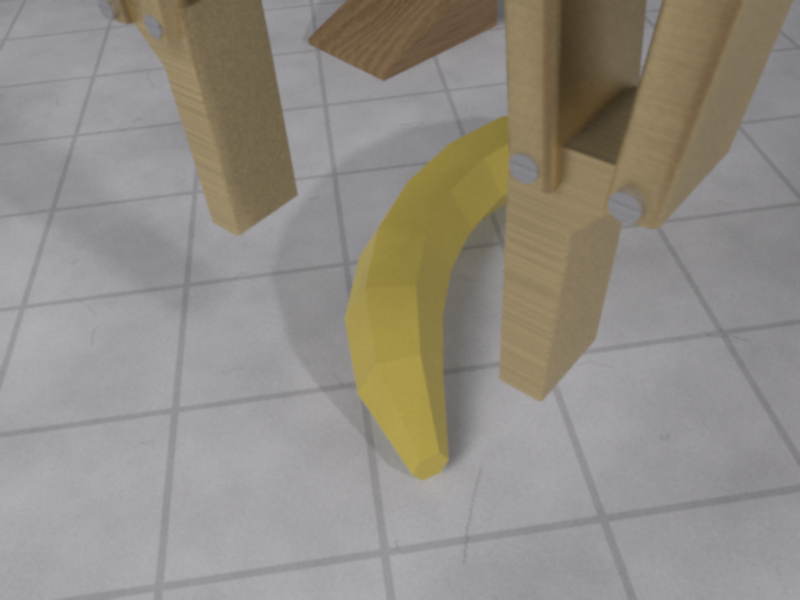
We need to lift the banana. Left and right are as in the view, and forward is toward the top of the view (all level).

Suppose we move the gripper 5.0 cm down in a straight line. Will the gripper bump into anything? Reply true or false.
false
